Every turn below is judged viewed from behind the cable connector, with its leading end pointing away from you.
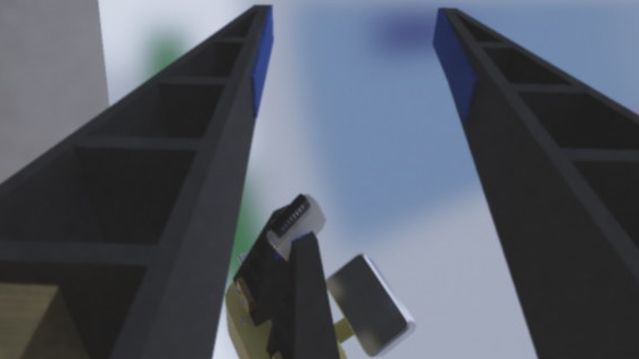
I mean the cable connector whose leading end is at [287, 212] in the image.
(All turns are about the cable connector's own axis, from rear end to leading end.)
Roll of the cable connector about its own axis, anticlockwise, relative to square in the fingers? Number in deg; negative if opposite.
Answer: -14
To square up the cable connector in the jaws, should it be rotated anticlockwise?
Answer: yes
